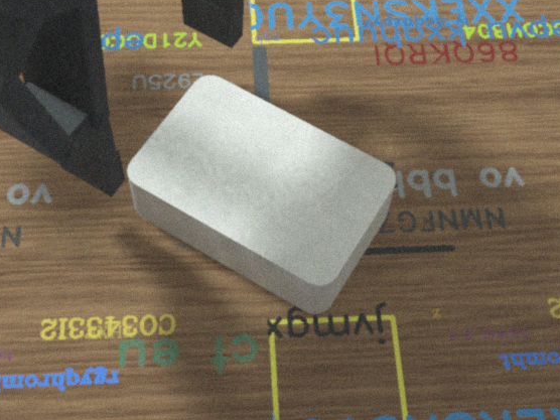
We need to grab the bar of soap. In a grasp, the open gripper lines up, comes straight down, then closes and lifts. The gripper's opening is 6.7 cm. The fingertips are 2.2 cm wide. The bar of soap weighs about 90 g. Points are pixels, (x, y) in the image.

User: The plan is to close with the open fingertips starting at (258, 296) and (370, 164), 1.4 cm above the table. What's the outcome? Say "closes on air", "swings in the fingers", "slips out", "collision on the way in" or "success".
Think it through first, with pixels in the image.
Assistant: Way in: clear.
The fingers overlap it by 1.1 cm from their tips.
Width at the pads: 5.5 cm
Once gripped, the pads press on it head-on.
Weight: about 90 g
Center of mass: (261, 191), 2.6 cm horizontally from the middle of where it's gripped
The pads can hold that.
Answer: success
